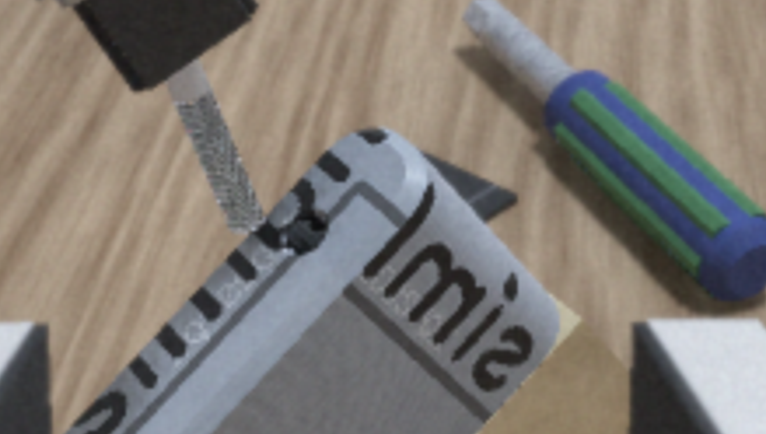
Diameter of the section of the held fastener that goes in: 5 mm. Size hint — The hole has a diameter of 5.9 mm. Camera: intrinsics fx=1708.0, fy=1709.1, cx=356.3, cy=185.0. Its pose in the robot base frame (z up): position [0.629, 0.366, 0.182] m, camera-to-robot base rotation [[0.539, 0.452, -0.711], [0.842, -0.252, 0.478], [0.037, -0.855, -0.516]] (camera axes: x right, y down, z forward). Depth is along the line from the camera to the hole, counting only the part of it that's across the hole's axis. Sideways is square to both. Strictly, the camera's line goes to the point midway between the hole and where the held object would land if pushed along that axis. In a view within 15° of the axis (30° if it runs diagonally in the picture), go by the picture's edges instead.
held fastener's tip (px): (247, 222)
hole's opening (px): (304, 232)
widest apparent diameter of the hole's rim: 47 px
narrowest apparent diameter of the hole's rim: 33 px
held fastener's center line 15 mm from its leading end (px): (206, 127)
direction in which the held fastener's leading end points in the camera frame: [0.30, 0.78, 0.55]
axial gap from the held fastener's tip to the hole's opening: 2 mm
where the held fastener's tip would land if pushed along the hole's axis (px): (256, 231)

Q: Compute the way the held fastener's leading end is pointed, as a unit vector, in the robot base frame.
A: [0.13, 0.31, -0.94]

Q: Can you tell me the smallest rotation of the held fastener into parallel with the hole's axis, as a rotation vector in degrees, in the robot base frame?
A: [20, 6, 5]

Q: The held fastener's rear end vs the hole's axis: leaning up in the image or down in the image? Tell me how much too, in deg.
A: 20 degrees up

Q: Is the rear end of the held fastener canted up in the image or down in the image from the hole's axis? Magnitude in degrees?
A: 20 degrees up

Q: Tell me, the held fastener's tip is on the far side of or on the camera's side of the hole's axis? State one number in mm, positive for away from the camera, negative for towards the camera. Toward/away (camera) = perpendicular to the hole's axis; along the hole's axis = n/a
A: 6

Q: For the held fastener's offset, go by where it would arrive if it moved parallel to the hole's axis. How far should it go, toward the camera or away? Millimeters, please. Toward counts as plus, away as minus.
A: +6 mm
